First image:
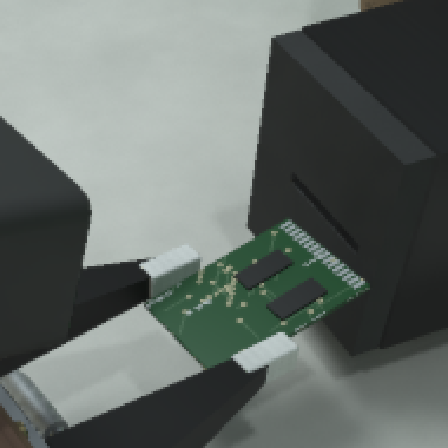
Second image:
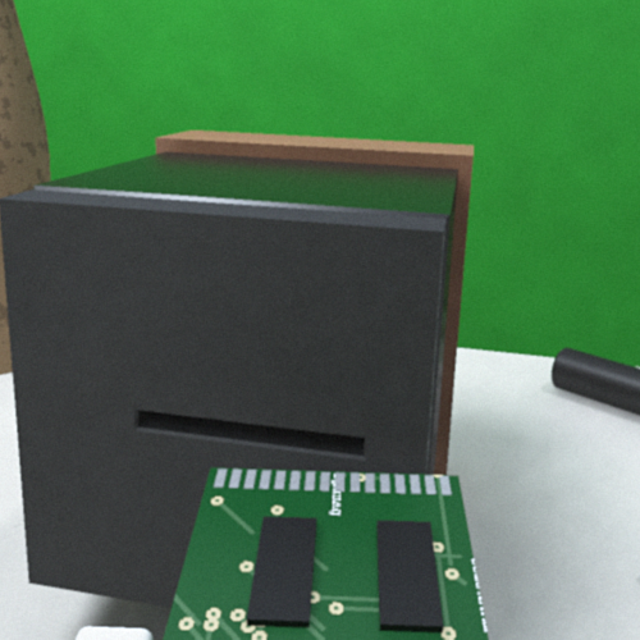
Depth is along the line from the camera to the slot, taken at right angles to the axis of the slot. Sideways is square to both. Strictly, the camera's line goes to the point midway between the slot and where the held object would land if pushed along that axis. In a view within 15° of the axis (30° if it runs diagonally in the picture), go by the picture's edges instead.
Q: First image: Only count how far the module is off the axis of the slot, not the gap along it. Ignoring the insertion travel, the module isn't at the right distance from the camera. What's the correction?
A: Move it farther from the camera.

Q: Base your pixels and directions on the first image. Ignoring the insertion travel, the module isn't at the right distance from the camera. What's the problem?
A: It's too close to the camera.

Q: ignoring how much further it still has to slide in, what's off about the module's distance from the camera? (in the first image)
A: it's too close

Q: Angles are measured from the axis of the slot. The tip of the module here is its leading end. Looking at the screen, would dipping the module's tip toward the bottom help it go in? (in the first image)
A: Yes

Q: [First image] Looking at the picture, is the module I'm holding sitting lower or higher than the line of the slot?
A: lower
